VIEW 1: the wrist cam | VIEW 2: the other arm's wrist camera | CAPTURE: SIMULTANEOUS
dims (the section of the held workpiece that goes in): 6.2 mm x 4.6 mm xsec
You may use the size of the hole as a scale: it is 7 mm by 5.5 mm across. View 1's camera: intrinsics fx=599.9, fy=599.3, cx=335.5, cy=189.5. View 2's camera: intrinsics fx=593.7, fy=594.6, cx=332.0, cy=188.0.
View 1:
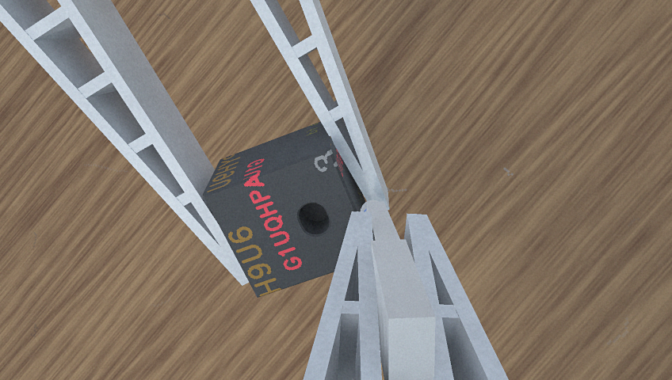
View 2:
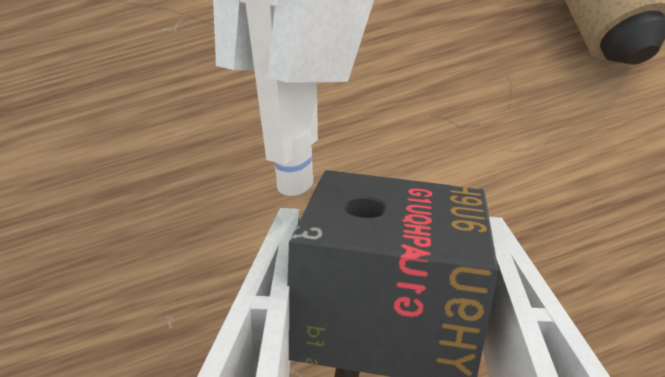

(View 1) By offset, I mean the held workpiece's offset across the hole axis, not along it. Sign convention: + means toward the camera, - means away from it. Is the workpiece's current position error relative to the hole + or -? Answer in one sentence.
The error is +.

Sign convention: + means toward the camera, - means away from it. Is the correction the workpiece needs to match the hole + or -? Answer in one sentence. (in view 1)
The correction is -.

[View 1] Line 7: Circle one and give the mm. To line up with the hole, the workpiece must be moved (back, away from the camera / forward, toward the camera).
Back, away from the camera, 1.1 mm

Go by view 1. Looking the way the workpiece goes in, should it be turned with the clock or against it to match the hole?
Against it

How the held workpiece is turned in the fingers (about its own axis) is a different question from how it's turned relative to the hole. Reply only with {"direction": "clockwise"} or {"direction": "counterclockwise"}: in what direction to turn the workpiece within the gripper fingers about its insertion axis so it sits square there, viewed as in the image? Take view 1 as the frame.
{"direction": "clockwise"}

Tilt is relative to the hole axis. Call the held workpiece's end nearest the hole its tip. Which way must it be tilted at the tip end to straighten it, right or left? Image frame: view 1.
right

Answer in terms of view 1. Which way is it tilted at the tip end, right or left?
left

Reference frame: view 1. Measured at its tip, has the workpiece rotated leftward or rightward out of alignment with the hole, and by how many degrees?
Leftward, 2°

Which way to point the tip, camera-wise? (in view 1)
Toward the camera.

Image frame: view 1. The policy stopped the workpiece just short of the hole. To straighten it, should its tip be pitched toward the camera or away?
Its tip should be pitched toward the camera.

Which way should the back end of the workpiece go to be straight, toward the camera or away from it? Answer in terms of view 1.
Away from the camera, by 8°.

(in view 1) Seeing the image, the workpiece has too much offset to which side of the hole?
The right
